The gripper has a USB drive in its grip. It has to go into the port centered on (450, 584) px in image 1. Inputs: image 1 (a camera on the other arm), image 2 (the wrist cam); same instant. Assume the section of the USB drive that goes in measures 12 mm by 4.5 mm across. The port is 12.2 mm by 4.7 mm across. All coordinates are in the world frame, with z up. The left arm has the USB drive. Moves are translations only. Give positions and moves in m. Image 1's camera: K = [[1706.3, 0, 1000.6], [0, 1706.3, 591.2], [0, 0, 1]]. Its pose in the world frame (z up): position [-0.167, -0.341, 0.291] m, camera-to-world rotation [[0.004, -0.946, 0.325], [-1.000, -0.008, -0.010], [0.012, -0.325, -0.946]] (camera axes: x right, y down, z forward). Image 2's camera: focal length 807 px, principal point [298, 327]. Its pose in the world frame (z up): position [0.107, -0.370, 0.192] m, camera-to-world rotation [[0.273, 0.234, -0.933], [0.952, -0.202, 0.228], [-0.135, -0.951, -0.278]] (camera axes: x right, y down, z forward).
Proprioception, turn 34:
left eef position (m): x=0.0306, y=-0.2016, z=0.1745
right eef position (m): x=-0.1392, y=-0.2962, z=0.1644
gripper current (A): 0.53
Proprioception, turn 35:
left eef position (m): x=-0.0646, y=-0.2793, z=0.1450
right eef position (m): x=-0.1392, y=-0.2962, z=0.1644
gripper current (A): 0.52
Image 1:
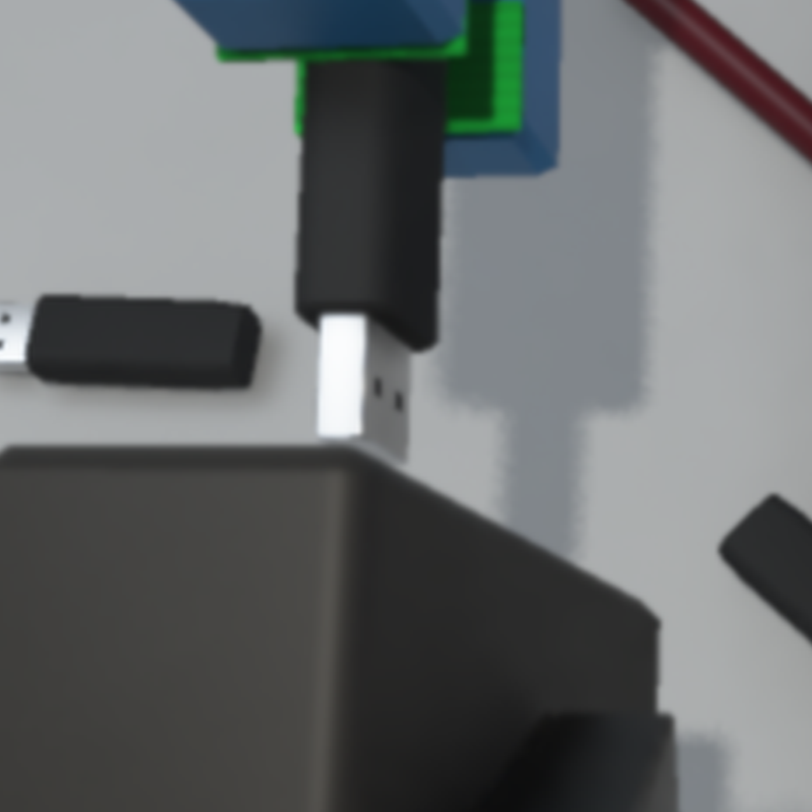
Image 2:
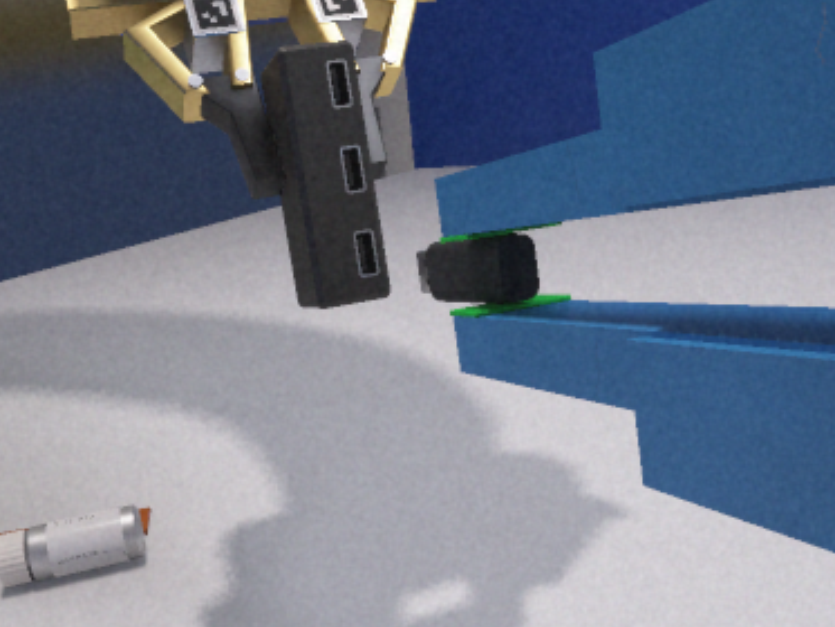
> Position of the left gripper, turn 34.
x=0.0306, y=-0.2016, z=0.1745
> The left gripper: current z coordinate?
0.1450 m
